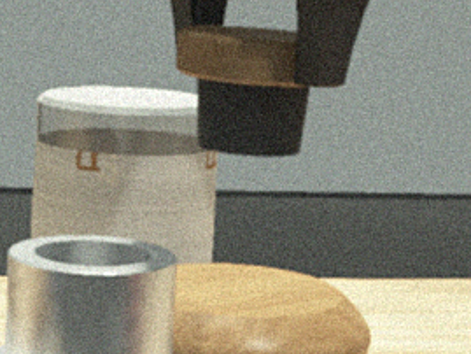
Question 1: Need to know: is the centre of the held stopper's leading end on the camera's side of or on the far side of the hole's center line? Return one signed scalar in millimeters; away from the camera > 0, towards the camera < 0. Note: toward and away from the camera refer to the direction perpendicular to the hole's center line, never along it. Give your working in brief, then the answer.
Leading end at (248, 147), hole at (92, 252)
Gap along the axis ≈ 23.0 mm
Pushed straight in, it lands at (242, 249)
Its miss has a component of 11.5 px away from the camera
Scale that way ≈ 0.98 px/mm
Offset = 11.5 / 0.98 = 11.7 mm
=> +11.7
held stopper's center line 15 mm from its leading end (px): (253, 80)
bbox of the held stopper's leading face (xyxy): [197, 139, 299, 156]
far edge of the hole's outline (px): (96, 240)
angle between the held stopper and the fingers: 0 degrees
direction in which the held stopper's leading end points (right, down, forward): [-0.06, 0.99, 0.13]
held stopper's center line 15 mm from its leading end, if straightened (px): (252, 80)
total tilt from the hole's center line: 1 degree
